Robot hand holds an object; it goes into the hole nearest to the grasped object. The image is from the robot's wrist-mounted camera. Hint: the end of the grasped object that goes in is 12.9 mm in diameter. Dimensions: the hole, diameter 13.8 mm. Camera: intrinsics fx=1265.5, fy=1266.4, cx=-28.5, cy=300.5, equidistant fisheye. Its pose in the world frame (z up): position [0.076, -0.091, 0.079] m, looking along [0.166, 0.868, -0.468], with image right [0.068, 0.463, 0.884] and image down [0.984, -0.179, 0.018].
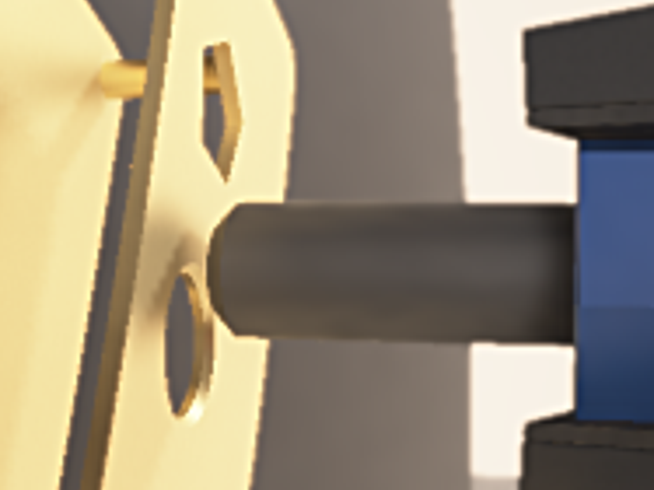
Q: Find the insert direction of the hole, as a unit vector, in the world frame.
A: [0.00, 0.00, -1.00]

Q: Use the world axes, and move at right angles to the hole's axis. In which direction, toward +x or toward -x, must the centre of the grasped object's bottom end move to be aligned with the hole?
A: +x

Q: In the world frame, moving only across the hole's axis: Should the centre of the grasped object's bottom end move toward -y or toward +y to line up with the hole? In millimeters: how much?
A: -y, 5 mm

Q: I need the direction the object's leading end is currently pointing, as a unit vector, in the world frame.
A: [0.00, 0.00, -1.00]

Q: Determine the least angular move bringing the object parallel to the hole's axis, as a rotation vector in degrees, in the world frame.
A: [0, 0, 0]

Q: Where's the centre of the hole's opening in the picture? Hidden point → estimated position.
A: (191, 345)

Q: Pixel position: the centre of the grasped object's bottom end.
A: (220, 269)

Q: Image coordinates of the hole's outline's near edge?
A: (167, 347)

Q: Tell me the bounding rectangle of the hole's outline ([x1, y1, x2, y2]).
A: [167, 272, 212, 418]

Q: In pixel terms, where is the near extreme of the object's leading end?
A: (206, 268)

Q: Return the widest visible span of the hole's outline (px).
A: 146 px

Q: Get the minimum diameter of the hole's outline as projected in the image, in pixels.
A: 45 px

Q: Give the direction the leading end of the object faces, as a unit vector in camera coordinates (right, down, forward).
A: [-0.88, -0.02, 0.47]

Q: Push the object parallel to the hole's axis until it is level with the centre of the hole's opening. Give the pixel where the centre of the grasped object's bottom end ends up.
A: (203, 269)

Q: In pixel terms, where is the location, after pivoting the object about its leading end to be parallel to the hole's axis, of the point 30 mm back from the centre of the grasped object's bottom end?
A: (534, 273)

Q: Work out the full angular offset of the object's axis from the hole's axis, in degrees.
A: 0°
